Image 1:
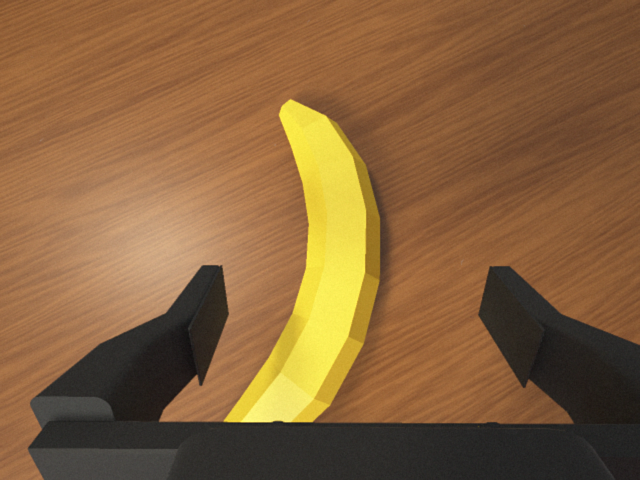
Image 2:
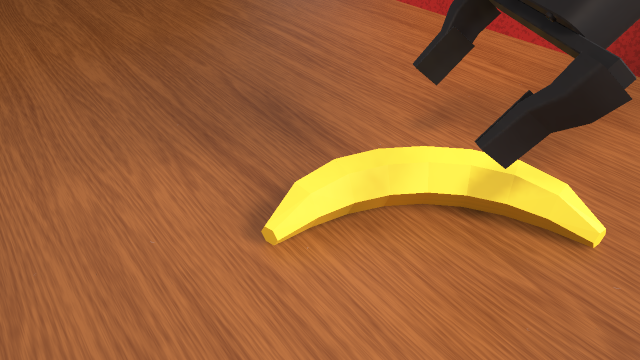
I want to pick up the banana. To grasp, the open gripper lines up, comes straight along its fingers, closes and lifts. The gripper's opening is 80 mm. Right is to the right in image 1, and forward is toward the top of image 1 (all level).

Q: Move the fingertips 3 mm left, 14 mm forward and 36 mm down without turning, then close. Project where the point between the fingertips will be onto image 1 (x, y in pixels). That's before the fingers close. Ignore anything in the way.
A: (339, 266)

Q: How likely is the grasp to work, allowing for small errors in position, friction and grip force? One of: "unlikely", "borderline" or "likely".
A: likely

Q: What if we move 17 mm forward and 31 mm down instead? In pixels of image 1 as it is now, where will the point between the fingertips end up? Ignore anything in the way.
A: (346, 256)

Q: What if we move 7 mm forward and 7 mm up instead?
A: (355, 264)

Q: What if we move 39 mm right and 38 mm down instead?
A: (440, 300)

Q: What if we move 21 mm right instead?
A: (422, 290)

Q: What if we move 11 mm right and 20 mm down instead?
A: (378, 296)

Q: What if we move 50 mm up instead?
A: (379, 260)

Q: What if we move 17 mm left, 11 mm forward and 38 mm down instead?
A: (304, 274)
